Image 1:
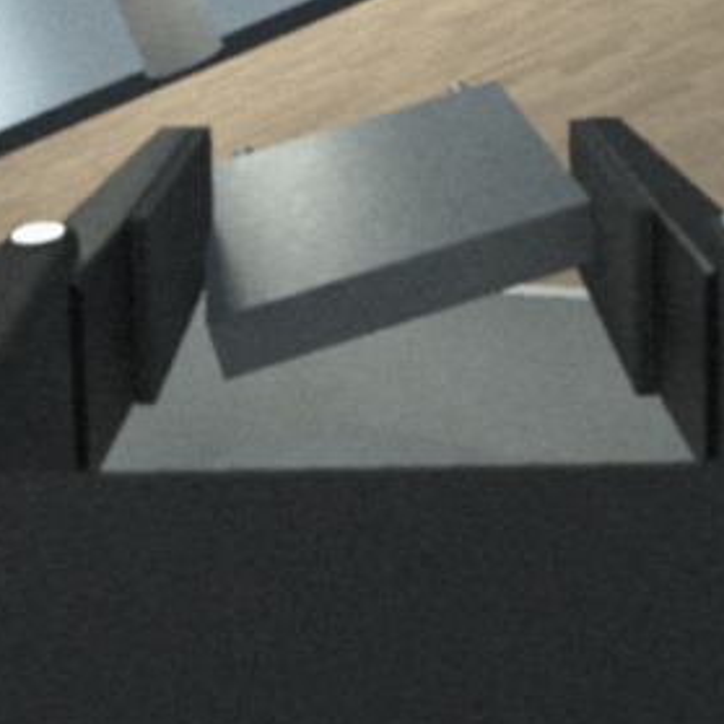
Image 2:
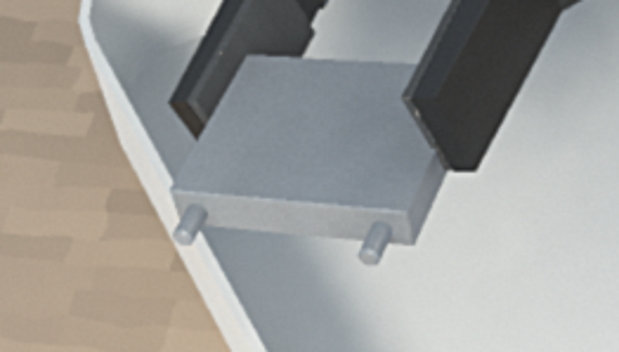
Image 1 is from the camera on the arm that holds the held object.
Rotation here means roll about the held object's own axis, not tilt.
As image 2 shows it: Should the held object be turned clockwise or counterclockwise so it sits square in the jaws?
Counterclockwise

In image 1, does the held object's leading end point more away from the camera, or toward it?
Away

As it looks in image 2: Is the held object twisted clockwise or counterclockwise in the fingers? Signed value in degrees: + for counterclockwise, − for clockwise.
-13

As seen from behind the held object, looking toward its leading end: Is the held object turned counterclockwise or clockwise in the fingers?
Counterclockwise

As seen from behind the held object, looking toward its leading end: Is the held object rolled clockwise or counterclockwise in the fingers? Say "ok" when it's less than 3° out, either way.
Counterclockwise
